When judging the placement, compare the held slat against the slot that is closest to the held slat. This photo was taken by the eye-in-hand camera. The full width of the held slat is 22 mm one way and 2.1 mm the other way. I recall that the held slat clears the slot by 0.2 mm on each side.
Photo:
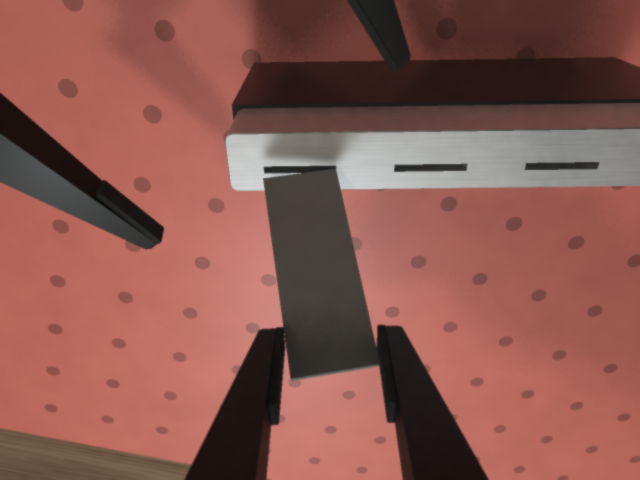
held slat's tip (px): (299,175)
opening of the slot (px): (299,169)
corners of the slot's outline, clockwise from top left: (263,166), (336,165), (336,172), (264,173)
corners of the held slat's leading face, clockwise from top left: (262,177), (336,168), (335,172), (263,181)
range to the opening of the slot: 15.2 cm
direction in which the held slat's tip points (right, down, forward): [-0.17, -0.87, 0.47]
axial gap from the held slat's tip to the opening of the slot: 4.3 mm
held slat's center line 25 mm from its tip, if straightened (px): (296,215)
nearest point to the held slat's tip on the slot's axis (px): (299,175)

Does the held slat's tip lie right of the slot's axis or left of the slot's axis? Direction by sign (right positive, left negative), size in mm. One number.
0.1

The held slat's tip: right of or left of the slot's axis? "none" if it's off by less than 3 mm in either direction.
none

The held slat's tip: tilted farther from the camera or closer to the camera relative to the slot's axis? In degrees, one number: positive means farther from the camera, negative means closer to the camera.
-29

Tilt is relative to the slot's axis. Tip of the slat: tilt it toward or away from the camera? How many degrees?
Away, 29°

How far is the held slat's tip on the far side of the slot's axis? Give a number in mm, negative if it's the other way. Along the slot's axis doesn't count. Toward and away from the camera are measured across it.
-0.1

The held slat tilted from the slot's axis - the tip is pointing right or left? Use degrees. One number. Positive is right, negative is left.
-12

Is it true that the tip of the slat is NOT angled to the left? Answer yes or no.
no

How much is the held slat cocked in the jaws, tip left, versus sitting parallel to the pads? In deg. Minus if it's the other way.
9
